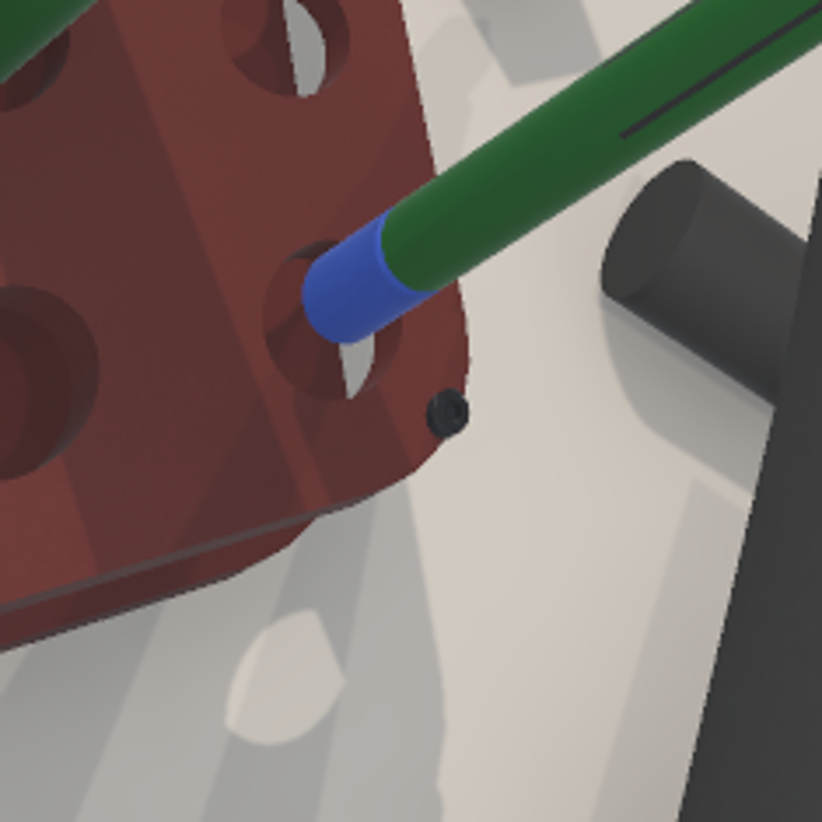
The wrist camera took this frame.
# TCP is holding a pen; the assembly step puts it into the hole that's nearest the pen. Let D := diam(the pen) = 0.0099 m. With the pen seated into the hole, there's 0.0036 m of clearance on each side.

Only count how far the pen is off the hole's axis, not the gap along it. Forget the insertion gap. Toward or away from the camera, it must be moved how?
Away from the camera
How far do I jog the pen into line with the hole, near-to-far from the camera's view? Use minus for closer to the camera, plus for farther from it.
+3 mm
